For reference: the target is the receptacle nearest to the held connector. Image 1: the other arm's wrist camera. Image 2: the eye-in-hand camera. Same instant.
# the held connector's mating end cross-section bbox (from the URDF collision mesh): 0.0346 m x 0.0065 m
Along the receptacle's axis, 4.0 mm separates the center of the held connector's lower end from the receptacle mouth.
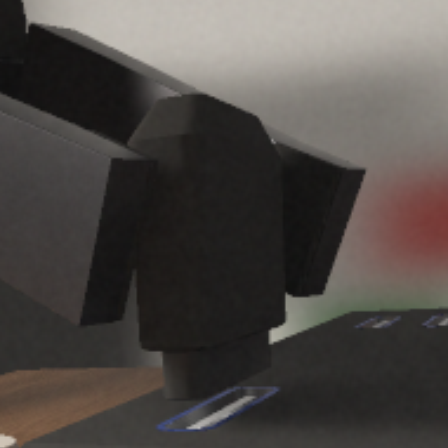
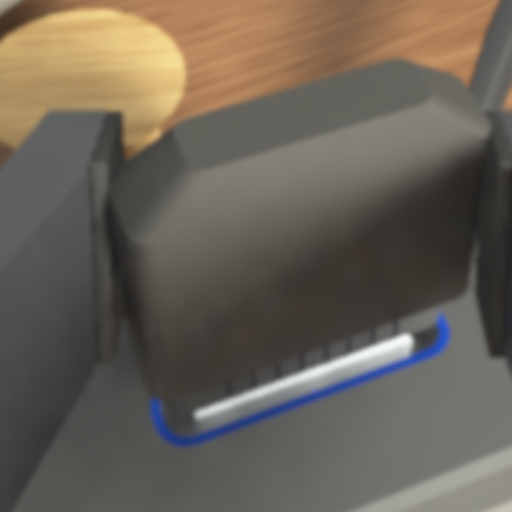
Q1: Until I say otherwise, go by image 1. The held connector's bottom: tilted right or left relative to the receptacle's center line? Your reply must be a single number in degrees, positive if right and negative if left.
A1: 0
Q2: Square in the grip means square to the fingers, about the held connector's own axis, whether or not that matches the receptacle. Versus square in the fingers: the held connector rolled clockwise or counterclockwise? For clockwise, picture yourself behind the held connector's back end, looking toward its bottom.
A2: Counterclockwise
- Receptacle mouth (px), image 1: [224, 406]
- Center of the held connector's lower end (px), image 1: [223, 381]
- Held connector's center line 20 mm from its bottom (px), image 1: [217, 251]
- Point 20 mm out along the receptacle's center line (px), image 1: [217, 278]
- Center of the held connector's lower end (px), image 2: [303, 348]
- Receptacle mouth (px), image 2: [304, 367]
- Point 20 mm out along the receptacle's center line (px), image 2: [304, 265]
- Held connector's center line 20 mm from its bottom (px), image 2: [303, 242]
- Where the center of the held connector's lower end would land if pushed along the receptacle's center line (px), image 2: [303, 367]
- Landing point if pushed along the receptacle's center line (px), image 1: [224, 406]
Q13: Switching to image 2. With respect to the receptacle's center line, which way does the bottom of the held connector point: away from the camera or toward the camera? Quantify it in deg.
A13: 0°
